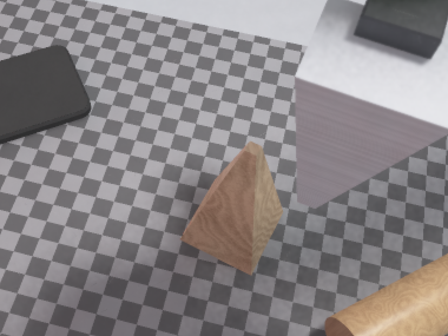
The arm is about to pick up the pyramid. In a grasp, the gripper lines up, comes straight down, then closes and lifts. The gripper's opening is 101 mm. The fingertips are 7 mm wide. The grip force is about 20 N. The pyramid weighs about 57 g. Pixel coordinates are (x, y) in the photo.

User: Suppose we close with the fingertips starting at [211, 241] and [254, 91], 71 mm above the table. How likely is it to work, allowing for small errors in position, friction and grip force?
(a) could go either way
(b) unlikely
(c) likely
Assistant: a
